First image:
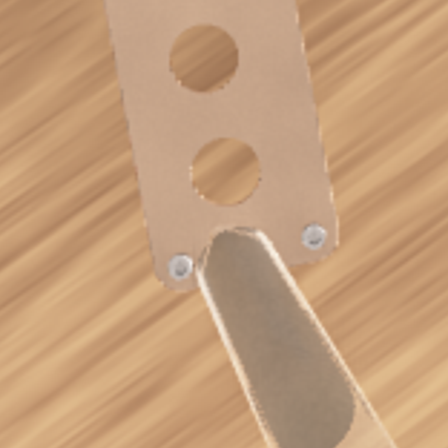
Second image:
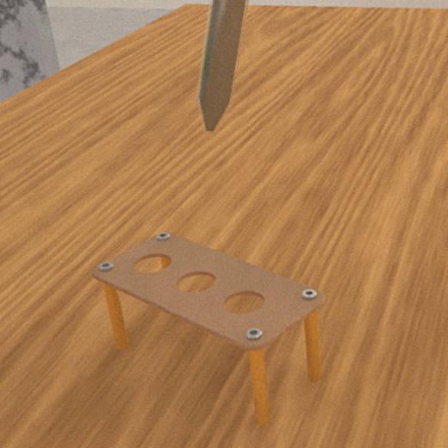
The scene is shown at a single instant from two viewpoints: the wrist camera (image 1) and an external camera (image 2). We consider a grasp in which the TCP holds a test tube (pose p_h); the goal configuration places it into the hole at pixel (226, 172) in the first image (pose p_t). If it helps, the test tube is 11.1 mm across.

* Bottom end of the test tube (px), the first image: [220, 234]
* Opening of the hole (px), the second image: [243, 302]
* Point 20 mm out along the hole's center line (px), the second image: [237, 251]
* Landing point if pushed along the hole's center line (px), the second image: [229, 292]
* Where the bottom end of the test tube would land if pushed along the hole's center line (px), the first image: [227, 129]
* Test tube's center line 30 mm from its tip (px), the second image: [223, 37]
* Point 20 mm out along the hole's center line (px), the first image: [224, 204]
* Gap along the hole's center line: 59 mm
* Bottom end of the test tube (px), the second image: [209, 132]

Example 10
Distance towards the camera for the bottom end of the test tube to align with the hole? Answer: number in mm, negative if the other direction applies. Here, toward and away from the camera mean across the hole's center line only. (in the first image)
-9

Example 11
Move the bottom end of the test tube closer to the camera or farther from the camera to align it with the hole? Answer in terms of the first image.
Farther

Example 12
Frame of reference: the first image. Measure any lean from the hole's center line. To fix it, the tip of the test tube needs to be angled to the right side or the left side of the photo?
It needs to be angled to the right side.

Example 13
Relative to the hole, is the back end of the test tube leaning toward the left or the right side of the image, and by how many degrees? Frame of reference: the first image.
Toward the right side, 15 degrees

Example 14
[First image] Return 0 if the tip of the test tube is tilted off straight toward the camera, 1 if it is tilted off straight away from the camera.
0

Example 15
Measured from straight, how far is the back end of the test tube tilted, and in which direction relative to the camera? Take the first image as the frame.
5°, away from the camera
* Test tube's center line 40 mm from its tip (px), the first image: [302, 393]
